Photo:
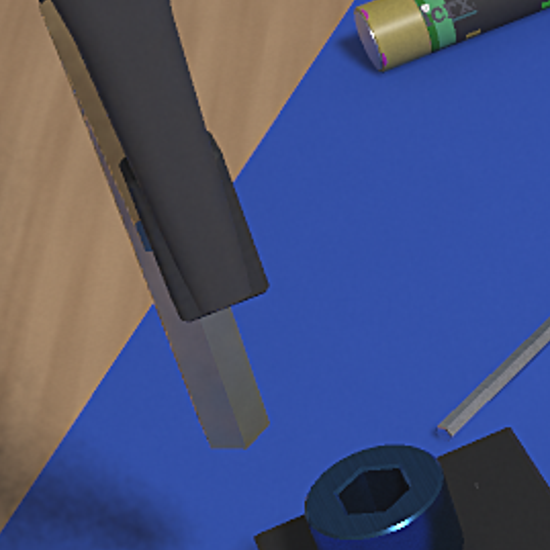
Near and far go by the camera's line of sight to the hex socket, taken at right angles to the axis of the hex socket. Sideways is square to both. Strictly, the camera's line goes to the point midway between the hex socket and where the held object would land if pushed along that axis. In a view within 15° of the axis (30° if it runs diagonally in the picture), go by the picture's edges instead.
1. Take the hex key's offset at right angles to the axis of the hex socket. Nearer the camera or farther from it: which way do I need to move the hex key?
Nearer the camera.
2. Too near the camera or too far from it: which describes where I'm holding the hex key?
Too far from it.
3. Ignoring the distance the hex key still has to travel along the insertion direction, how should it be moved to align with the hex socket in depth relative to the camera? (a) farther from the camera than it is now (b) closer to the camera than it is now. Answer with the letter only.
b
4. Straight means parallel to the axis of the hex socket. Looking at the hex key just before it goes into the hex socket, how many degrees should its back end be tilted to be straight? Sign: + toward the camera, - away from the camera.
-21°
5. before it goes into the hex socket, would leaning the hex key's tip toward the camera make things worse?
no
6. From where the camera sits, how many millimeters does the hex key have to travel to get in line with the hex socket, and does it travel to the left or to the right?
13.4 mm, to the right
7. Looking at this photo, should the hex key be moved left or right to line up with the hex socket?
It should be moved right.
